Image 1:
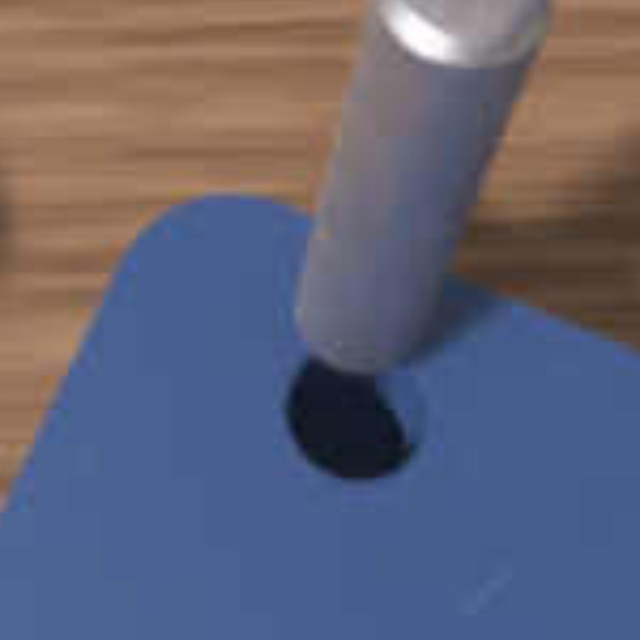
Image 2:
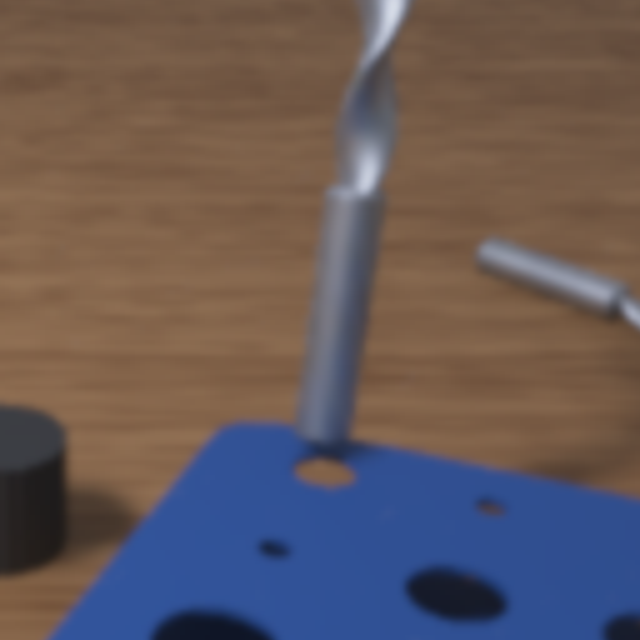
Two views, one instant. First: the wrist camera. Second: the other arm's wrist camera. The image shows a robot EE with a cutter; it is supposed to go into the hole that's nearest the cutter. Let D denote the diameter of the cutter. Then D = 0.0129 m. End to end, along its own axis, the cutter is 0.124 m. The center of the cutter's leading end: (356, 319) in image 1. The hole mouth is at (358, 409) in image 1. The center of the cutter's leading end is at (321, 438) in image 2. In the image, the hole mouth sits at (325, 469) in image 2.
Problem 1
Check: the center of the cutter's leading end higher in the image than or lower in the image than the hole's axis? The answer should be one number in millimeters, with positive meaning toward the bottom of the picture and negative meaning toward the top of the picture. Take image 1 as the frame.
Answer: -8.3
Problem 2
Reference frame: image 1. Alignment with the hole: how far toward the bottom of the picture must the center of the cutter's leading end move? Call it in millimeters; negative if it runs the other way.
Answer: 8.3
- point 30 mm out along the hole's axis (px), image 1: (396, 332)
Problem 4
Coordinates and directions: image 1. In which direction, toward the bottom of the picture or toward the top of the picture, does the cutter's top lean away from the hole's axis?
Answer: up
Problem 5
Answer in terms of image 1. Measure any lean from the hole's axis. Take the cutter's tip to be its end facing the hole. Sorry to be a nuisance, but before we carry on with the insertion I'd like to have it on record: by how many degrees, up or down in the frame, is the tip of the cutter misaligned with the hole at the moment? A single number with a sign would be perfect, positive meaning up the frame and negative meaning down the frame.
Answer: -10°
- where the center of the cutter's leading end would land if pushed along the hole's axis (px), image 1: (353, 328)
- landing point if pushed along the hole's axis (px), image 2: (319, 451)
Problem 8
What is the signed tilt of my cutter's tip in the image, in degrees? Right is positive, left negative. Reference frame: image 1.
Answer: -3°
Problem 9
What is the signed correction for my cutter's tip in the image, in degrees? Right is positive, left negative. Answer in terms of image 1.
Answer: 3°
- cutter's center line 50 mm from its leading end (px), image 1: (453, 27)
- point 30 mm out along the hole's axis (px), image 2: (342, 346)
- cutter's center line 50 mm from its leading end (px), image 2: (353, 215)
